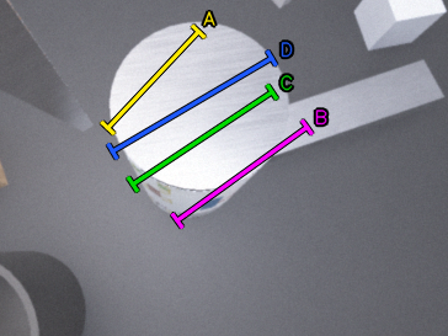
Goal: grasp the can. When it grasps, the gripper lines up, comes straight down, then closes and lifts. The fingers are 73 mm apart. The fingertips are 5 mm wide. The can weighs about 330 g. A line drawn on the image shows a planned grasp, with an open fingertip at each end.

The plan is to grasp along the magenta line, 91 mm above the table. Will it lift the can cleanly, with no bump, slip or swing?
No.
